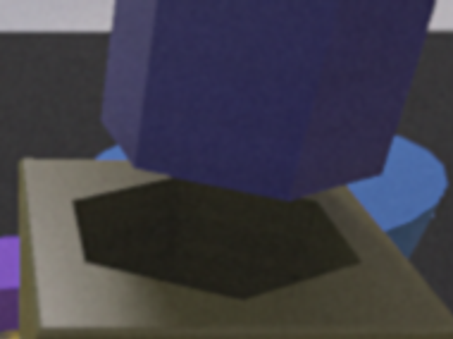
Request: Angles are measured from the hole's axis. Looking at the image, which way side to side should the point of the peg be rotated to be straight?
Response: Right
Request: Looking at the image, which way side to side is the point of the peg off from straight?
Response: Left
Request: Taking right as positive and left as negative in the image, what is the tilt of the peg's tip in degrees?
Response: -3°
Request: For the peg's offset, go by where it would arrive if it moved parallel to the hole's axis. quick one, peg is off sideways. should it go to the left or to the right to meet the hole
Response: to the left
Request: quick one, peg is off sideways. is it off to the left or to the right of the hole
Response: to the right
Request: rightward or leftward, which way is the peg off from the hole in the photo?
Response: rightward
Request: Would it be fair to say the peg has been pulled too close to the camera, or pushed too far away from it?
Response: pushed
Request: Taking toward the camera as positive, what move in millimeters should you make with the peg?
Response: 7 mm
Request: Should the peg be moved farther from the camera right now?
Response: No
